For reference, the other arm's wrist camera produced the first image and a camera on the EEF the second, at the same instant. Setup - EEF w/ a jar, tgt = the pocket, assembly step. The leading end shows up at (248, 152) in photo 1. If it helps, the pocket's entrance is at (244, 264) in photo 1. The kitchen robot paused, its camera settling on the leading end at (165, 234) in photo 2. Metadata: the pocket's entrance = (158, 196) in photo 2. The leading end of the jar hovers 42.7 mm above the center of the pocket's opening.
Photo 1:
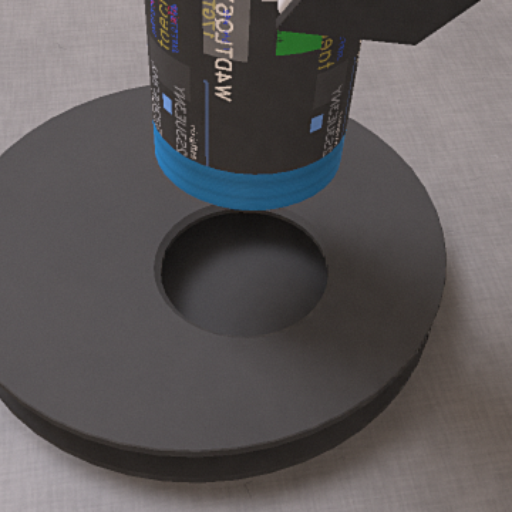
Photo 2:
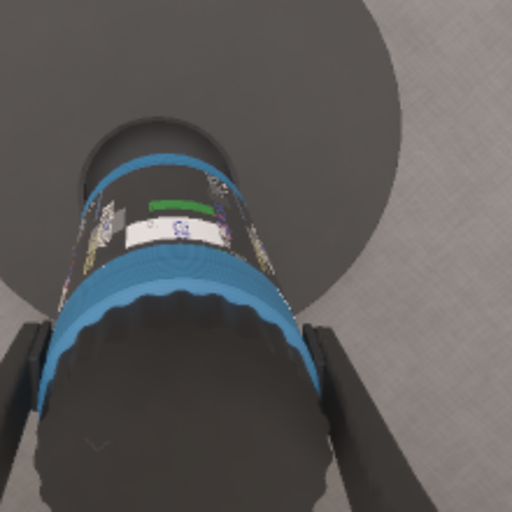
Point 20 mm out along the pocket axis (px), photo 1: (245, 220)
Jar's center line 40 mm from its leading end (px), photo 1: (255, 13)
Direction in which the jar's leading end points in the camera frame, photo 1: [-0.06, 0.61, 0.79]
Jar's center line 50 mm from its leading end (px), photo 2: (171, 312)
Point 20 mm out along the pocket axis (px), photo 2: (156, 215)
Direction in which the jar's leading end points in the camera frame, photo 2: [-0.03, -0.23, 0.97]
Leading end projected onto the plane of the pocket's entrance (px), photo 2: (168, 191)
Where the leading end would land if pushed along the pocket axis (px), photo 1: (246, 256)

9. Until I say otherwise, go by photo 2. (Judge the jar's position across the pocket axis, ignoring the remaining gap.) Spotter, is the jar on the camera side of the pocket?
Yes

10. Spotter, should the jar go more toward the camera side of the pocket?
No

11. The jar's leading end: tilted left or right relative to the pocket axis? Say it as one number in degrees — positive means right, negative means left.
-3

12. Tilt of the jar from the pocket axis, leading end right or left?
Left

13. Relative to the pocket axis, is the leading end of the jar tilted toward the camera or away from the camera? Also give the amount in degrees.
0°

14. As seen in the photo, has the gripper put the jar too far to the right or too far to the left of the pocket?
It has put it too far to the right.

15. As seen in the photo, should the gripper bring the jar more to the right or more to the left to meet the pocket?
It should bring it more to the left.
